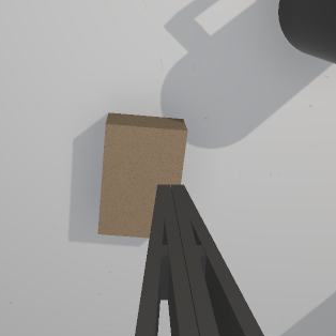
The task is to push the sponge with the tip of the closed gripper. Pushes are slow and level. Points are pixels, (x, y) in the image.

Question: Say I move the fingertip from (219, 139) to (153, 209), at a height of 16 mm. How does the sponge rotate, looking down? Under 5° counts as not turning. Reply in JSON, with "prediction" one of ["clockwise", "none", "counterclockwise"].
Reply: {"prediction": "clockwise"}
